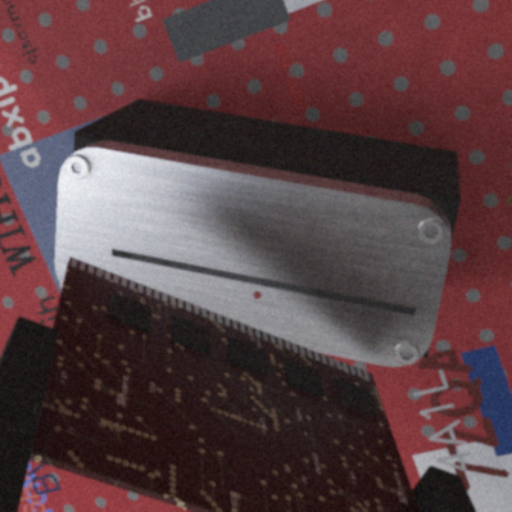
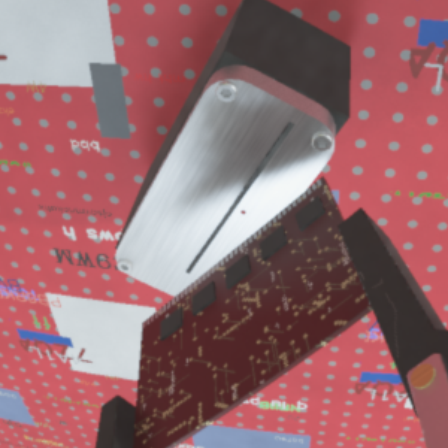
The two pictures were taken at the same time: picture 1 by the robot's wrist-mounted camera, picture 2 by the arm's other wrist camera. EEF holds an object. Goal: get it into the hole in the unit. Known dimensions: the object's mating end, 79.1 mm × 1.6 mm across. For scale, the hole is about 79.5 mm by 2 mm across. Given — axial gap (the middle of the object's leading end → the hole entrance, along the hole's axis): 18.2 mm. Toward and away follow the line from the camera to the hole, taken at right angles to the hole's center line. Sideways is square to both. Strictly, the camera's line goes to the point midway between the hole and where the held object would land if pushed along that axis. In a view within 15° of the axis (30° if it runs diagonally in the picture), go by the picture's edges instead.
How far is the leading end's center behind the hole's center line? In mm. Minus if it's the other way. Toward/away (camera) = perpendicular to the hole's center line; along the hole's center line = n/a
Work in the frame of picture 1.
4

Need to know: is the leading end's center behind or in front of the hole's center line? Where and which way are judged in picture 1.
Behind

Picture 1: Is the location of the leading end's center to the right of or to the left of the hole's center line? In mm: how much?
2 mm left

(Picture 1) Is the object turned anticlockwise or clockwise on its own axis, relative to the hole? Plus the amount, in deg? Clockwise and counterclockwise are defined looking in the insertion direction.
20° clockwise

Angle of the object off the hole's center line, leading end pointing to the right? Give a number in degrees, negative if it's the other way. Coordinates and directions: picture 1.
-18

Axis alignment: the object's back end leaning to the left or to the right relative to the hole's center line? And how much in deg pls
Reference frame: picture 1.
18° right
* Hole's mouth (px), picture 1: (259, 281)
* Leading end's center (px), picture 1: (227, 320)
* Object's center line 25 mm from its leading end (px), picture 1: (233, 384)
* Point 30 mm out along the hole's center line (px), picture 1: (231, 331)
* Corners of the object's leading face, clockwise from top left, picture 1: (77, 258), (365, 370), (362, 375), (75, 264)
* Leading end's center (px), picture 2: (228, 255)
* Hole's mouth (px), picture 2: (233, 206)
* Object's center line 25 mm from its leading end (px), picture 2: (234, 301)
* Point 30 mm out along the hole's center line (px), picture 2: (217, 271)
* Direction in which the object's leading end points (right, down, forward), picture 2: [-0.08, -0.42, 0.91]
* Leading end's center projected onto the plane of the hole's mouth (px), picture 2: (237, 217)
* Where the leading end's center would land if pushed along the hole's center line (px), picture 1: (243, 290)
